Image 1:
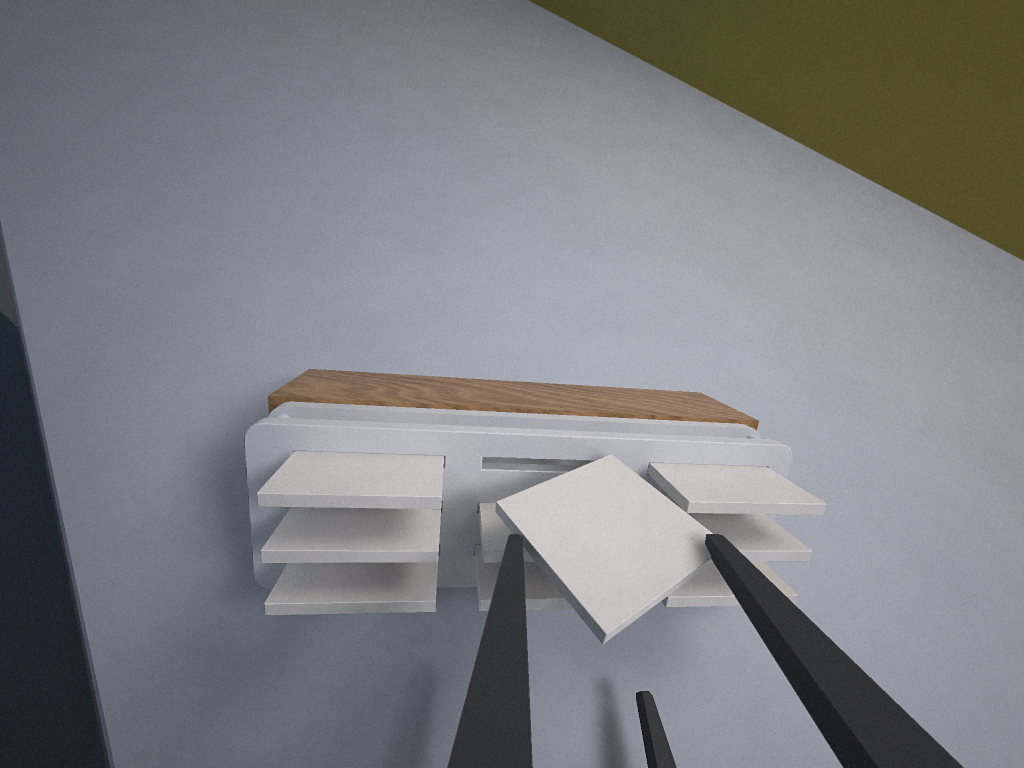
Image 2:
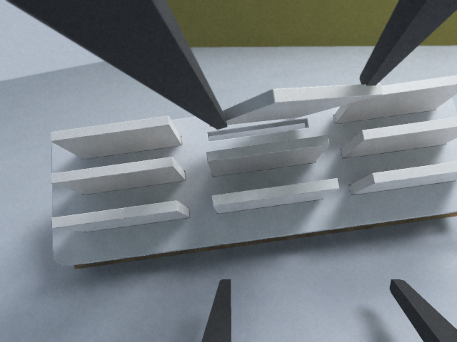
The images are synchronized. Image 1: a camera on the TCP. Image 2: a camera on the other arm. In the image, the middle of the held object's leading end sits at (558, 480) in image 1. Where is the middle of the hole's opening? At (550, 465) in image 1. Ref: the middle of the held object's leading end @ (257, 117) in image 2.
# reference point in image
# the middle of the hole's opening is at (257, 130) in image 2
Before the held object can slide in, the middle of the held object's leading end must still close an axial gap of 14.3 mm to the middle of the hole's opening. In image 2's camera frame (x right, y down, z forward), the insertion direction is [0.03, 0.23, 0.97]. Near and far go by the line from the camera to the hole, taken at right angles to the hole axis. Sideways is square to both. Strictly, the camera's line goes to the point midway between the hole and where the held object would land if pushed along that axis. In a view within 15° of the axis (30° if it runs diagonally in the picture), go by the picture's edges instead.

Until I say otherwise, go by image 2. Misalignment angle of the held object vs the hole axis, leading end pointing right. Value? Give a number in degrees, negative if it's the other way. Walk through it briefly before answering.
Leading end at (257, 117)
30 mm back along its center line: (299, 103)
If it were straight, that would be at (261, 87)
The difference has a component of 40.8 px right
At about 2.61 px/mm, that's 40.8 / 2.61 = 15.6 mm
Its back end leans asin(15.6 / 30) = 31° that way, so its leading end points left
=> -31

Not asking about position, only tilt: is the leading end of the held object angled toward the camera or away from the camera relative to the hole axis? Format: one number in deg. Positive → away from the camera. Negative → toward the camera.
+6

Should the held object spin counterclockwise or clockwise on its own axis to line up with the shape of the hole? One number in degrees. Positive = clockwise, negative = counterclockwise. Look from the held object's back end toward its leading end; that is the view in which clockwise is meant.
+5
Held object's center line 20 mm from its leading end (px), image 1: (599, 519)
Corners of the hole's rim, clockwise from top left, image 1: (482, 457), (616, 461), (614, 473), (481, 469)
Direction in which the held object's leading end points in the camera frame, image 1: [-0.56, -0.46, 0.69]
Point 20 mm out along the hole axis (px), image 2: (259, 115)
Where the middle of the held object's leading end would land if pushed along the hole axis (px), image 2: (256, 127)
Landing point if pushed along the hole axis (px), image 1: (549, 462)

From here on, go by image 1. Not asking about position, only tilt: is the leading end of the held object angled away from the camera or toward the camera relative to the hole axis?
Toward

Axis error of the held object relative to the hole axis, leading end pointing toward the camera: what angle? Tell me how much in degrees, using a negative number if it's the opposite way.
+27

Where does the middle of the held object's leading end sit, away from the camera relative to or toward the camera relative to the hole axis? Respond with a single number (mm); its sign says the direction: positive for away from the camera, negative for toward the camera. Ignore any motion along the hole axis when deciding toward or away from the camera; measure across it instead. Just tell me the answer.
-1.5

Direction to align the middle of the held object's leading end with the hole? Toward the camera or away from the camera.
Away
